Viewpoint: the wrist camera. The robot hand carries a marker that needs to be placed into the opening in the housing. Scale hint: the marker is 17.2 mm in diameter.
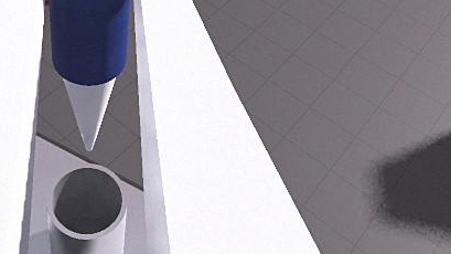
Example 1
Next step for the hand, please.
It's lined up and straight, so guide it straight in.

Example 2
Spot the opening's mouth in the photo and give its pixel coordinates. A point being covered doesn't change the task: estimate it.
x=87, y=199

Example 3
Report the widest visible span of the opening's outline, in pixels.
70

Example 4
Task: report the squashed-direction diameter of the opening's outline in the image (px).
66

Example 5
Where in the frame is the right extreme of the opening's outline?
x=122, y=199

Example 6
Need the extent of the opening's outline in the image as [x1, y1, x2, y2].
[51, 168, 122, 234]

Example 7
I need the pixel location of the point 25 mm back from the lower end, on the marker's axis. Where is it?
x=89, y=89

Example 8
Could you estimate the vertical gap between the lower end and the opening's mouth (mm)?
26.1

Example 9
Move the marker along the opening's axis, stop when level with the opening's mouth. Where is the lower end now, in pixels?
x=89, y=198

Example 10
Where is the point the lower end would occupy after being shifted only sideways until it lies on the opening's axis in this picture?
x=86, y=149

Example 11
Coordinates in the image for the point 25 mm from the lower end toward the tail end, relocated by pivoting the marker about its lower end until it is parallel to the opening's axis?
x=89, y=89
